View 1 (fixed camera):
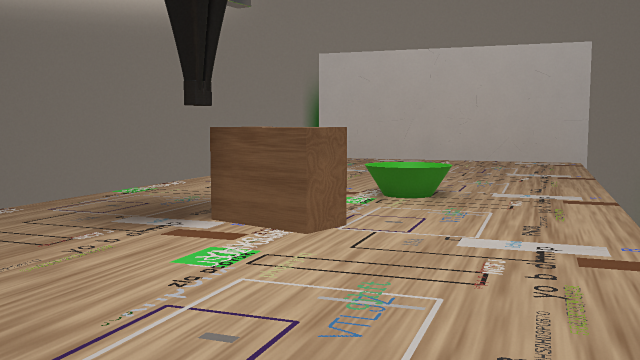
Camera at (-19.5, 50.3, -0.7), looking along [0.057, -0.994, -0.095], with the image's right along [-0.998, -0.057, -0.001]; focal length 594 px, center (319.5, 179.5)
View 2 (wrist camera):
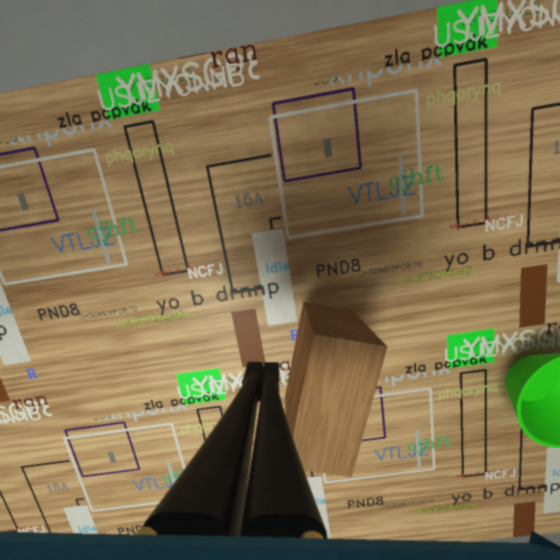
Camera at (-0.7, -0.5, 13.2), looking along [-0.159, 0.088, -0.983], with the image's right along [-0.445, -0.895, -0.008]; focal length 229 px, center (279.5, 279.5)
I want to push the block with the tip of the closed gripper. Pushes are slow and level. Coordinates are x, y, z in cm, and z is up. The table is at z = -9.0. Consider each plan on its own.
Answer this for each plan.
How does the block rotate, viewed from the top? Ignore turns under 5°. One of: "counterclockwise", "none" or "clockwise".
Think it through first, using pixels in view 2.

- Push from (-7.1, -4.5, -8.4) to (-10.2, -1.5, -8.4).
Center of mass: (324, 377)
Path: (348, 279) to (332, 320)
Looking along the push, its line passes 0.1 cm left of the center of mass.
That leaves almost no lever to turn it.
Answer: none

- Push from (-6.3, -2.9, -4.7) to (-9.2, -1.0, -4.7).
Center of mass: (324, 377)
Path: (339, 287) to (332, 329)
The line of the push goes through the center of mass.
That leaves almost no lever to turn it.
Answer: none
